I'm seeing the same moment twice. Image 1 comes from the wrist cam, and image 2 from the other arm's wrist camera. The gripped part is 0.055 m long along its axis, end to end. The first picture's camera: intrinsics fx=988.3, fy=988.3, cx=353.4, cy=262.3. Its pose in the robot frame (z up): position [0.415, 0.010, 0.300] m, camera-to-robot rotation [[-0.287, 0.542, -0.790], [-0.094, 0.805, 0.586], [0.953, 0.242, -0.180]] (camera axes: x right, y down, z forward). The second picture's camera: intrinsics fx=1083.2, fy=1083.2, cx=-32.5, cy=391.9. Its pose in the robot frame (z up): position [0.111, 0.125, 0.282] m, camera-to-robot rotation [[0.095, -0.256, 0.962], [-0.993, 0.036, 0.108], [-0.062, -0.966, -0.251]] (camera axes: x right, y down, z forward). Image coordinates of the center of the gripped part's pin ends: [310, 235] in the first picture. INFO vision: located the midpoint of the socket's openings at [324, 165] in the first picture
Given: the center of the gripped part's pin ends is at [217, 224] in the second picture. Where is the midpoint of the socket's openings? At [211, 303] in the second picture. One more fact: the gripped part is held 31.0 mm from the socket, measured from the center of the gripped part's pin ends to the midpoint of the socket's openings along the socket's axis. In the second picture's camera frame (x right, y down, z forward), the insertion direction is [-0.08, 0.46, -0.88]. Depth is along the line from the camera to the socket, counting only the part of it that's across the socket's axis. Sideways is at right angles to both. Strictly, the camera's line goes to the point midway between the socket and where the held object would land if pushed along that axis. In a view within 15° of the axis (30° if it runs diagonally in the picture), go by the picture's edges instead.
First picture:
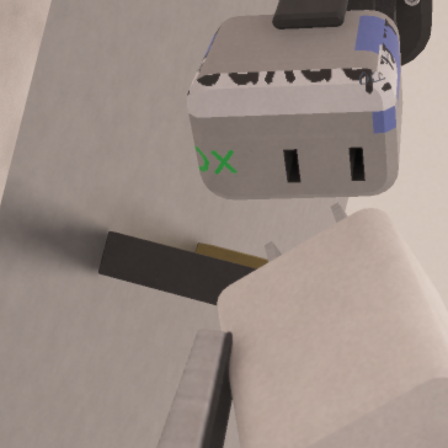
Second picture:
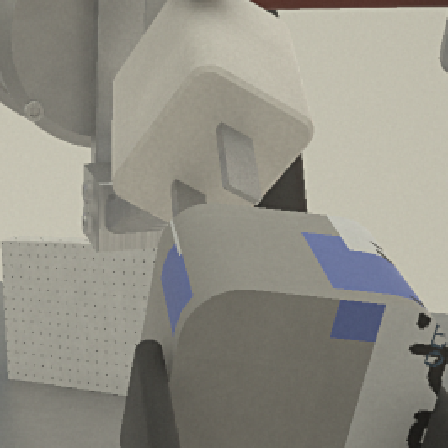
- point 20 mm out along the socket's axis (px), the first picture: [314, 221]
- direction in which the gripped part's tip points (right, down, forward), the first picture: [-0.21, -0.55, 0.81]
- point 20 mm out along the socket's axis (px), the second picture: [195, 250]
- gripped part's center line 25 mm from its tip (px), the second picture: [208, 141]
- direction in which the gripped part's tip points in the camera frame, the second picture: [-0.10, 0.69, -0.72]
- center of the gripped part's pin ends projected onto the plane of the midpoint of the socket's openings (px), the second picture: [246, 301]
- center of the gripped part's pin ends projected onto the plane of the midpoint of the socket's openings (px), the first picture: [327, 144]

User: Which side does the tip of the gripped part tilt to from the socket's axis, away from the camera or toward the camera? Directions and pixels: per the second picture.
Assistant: away

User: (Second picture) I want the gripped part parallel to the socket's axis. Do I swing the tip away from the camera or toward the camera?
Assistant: toward

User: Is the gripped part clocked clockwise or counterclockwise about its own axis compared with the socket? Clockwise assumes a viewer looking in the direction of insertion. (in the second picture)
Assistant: counterclockwise

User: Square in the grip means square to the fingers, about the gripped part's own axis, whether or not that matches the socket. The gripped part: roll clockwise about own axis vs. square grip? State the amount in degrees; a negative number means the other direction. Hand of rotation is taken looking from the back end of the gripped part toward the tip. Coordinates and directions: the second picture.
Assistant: -31

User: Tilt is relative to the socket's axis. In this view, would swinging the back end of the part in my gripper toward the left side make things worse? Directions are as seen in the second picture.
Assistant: No

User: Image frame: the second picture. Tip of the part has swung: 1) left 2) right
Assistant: 1

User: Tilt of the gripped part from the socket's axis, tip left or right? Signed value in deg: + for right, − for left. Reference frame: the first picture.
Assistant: -15

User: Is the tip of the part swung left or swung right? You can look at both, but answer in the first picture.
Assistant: It's swung left.
